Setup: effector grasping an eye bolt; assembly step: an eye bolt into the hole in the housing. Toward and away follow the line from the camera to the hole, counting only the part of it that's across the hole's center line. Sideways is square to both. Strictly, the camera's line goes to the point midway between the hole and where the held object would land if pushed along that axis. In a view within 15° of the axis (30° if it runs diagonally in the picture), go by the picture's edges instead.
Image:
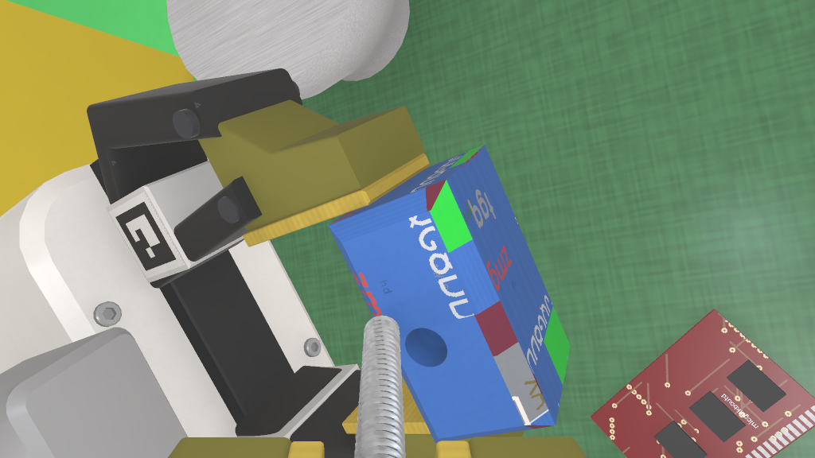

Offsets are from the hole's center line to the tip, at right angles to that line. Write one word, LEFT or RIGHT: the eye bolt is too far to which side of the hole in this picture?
LEFT
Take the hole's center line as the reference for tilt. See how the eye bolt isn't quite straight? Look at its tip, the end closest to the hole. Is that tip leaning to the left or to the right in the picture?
Left
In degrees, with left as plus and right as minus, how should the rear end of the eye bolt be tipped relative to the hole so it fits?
+18°
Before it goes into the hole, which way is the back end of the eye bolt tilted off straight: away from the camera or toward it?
The back end is tilted 14° toward the camera.
